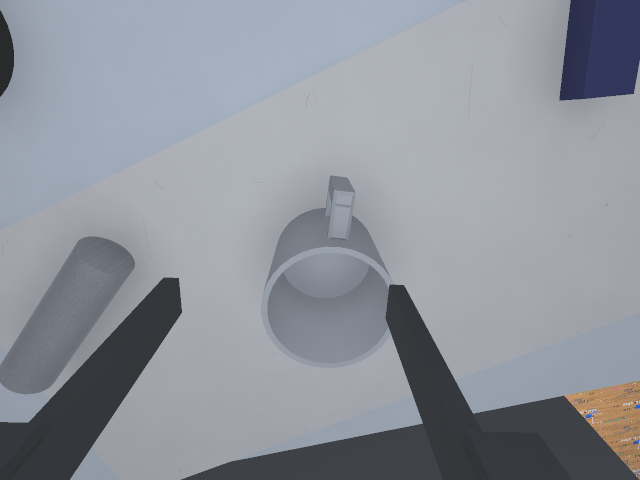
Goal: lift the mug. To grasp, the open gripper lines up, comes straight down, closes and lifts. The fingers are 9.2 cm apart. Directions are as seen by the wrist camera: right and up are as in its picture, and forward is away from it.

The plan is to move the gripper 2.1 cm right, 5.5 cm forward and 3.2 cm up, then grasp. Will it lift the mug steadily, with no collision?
Yes

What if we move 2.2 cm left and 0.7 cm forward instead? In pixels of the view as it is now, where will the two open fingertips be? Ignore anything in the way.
(140, 291) and (338, 297)

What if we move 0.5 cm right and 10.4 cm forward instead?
(242, 272) and (367, 276)

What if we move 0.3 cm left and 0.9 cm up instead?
(174, 274) and (379, 280)

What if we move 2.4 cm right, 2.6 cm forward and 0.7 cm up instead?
(247, 273) and (423, 279)

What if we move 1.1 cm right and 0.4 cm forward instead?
(208, 294) and (409, 300)

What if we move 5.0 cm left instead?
(67, 294) and (275, 300)

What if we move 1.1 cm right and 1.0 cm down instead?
(205, 316) and (411, 322)

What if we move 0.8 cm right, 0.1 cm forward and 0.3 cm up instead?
(198, 287) and (403, 293)
